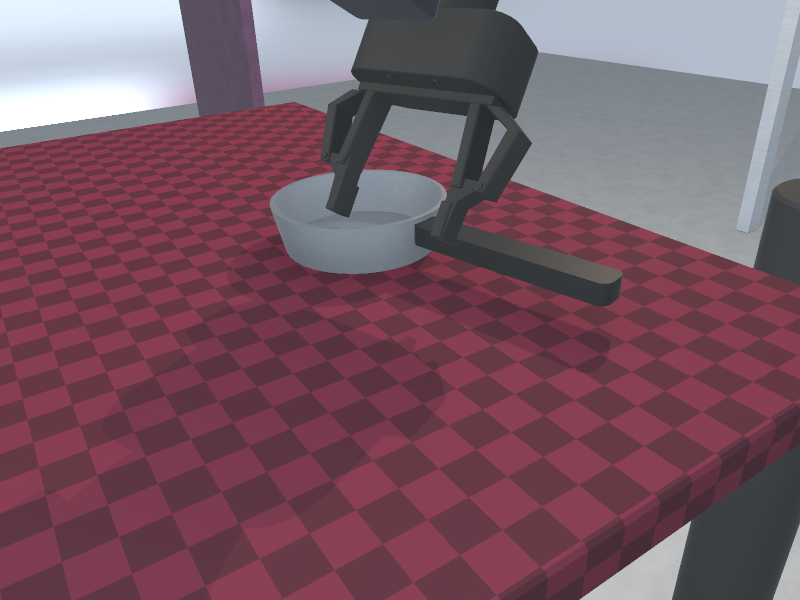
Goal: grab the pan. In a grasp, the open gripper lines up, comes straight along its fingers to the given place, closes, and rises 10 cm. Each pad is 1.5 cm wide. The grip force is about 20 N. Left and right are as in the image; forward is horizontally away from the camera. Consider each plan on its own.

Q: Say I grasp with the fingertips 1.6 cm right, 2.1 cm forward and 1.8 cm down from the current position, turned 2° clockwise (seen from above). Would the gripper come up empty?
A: Yes.

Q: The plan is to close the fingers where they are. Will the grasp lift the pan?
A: No.

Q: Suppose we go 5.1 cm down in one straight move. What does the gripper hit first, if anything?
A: The pan
